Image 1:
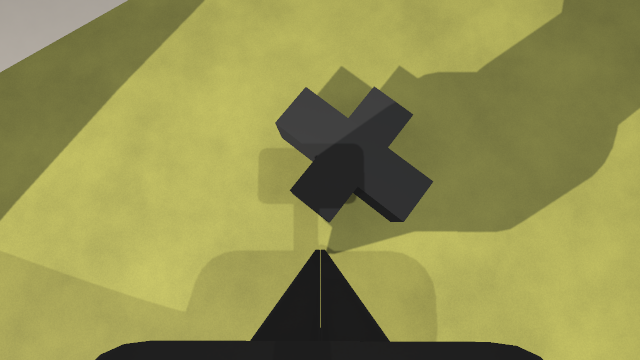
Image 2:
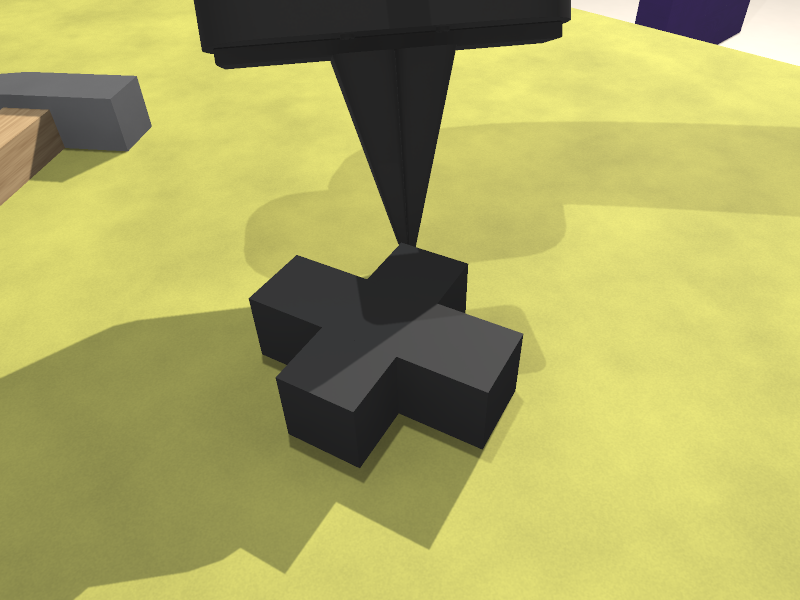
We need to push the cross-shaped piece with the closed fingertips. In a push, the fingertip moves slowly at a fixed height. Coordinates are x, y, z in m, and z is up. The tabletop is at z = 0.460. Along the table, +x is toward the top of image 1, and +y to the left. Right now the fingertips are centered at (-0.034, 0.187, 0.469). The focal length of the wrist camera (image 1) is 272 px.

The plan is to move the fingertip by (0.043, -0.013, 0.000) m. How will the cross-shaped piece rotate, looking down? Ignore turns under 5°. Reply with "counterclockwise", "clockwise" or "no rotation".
no rotation

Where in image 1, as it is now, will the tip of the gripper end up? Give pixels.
(341, 185)

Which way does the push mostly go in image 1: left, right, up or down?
up

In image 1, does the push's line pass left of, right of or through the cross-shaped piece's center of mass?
Through it
